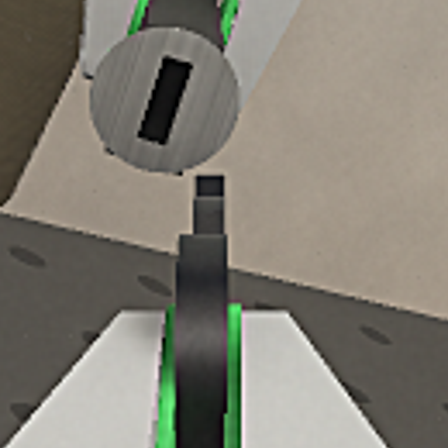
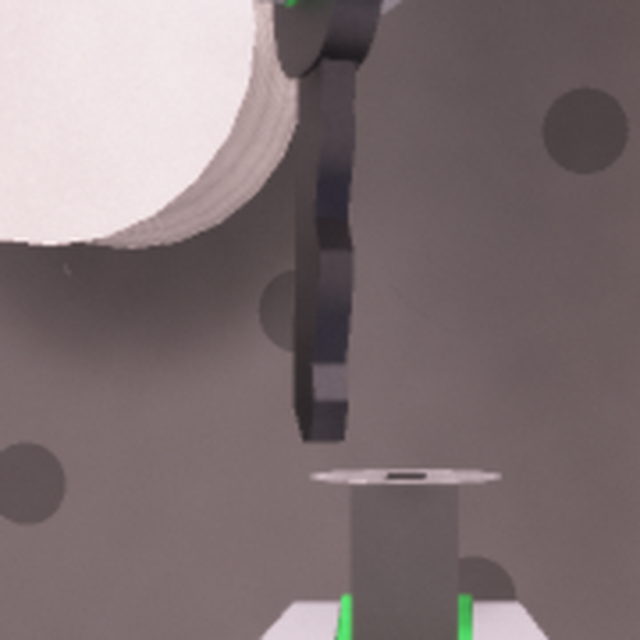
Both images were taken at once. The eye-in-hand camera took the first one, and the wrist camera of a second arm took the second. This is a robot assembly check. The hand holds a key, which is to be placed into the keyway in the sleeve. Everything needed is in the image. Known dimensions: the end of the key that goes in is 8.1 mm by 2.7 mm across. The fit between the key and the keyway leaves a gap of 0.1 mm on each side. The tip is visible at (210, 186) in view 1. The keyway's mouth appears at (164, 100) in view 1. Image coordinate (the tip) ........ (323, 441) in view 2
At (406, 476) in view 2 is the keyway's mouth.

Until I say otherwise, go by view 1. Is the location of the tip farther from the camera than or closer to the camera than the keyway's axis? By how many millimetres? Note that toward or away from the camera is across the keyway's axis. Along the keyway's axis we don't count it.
7.8 mm farther
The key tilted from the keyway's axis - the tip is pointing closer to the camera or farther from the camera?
Closer
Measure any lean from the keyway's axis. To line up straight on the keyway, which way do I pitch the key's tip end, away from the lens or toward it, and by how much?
Away from the lens, 5°
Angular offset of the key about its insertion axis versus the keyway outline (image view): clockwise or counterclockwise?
counterclockwise
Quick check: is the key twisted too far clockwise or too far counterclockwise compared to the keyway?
counterclockwise
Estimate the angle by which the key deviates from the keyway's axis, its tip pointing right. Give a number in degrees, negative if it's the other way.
2
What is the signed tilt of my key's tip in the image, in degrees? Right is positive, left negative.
2°
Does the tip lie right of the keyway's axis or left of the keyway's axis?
Right
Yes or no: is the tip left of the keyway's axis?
No
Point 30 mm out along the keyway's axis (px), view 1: (164, 192)
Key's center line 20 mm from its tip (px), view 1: (207, 275)
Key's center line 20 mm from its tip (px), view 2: (325, 181)
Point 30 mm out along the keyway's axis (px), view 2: (406, 66)
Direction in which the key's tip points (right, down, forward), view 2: [0.00, 1.00, -0.07]
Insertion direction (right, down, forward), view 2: [0.00, 1.00, 0.03]
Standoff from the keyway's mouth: 2.3 mm
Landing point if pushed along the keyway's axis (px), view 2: (323, 471)
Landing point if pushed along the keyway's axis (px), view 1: (210, 179)
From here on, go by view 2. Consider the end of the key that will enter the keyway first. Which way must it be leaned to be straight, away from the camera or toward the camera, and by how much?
Away from the camera, 6°
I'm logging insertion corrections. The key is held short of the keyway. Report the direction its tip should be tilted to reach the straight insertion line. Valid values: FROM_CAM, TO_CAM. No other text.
FROM_CAM
